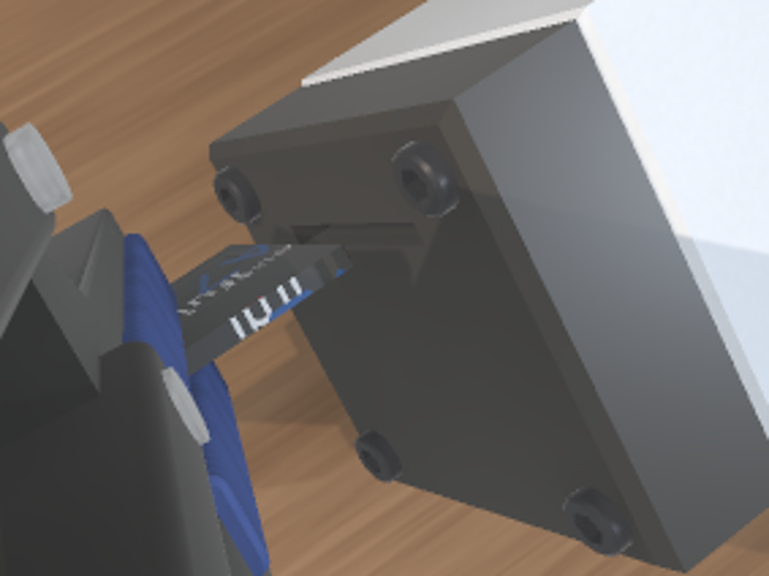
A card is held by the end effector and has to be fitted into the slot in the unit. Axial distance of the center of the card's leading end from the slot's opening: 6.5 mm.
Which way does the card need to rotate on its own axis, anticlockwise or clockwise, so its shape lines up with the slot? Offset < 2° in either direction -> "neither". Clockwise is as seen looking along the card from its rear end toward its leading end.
neither
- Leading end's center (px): (287,253)
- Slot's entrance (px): (351,235)
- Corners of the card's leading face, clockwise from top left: (231,243), (343,243), (354,264), (241,261)
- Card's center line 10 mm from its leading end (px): (201,310)
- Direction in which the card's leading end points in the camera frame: [0.81, -0.54, 0.23]
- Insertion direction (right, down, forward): [0.81, -0.54, 0.23]
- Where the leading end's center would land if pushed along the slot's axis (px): (342,217)
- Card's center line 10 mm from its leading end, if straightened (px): (201,310)
